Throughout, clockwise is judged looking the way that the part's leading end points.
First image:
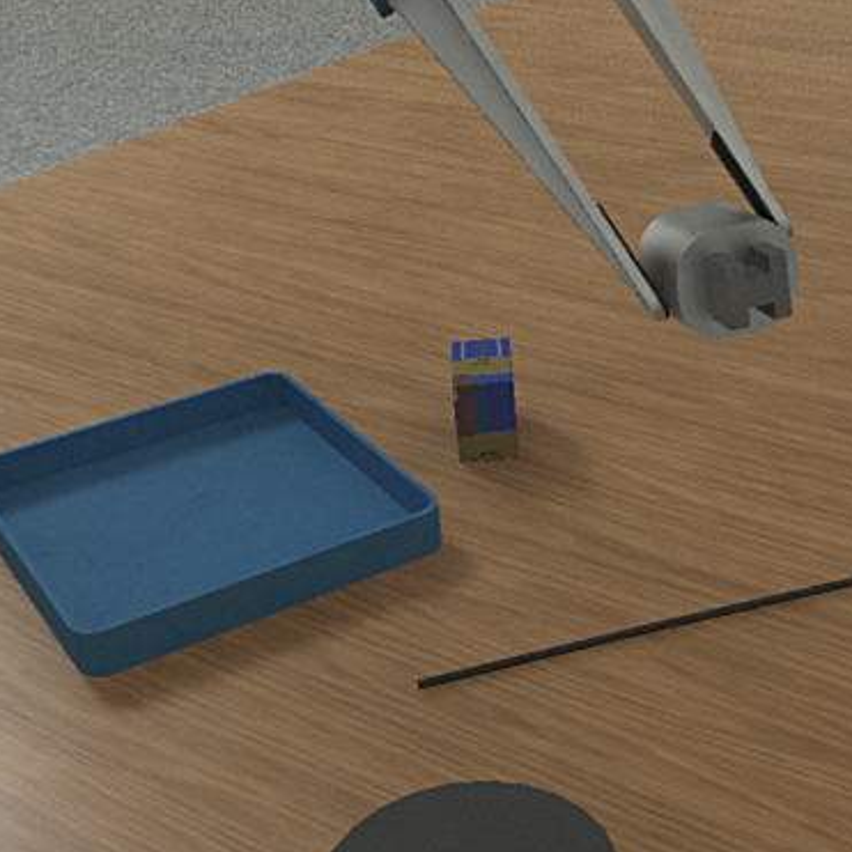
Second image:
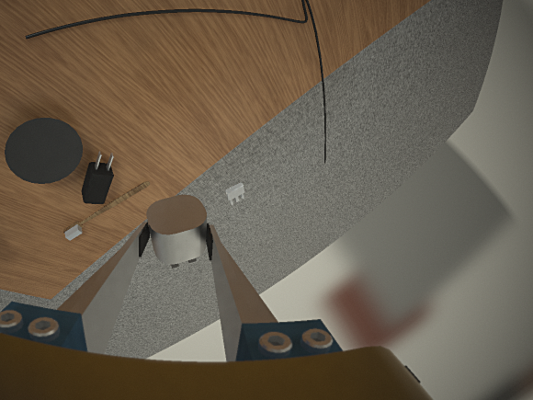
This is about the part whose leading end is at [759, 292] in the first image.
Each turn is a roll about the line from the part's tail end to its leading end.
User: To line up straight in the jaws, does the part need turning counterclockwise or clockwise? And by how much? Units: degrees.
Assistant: 21° clockwise

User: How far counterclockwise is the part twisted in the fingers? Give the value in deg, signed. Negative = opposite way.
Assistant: 21
